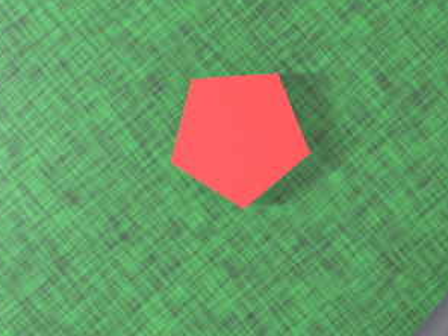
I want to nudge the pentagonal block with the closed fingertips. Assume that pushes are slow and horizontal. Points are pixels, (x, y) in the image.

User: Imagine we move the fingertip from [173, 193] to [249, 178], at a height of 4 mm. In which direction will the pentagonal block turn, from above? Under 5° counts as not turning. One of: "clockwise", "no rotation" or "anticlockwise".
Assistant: anticlockwise
